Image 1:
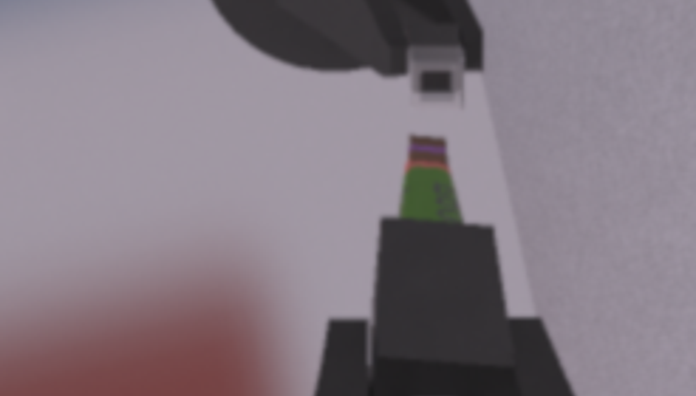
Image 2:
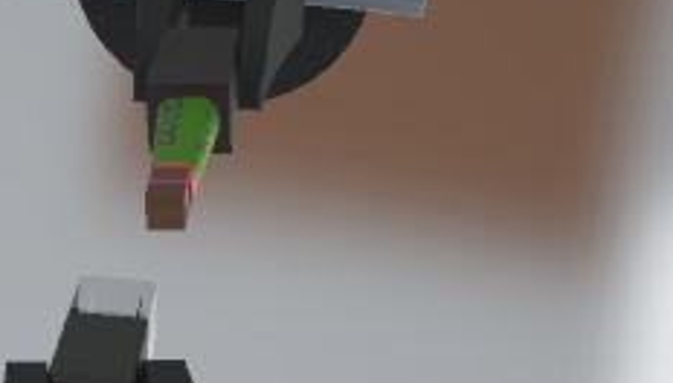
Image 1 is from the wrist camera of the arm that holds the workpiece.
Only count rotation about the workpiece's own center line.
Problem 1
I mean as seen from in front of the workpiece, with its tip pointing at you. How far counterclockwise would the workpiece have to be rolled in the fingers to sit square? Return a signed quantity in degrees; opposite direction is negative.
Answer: -5.2
